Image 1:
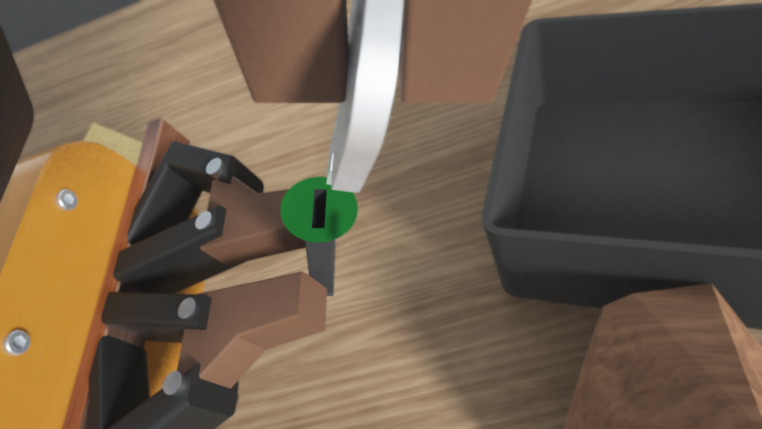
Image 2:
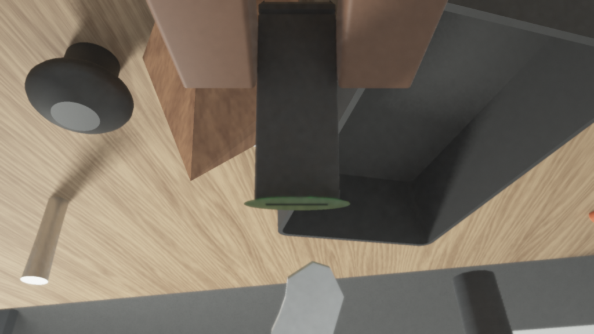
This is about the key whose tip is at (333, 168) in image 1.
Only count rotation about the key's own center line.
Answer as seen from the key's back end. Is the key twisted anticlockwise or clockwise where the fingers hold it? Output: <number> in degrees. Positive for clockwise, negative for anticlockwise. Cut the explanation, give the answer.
5
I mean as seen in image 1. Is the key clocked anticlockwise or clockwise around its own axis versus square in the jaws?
Clockwise
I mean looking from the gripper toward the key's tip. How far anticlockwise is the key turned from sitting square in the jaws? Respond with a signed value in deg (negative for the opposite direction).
-5
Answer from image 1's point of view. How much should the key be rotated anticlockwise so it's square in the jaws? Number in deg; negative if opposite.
5
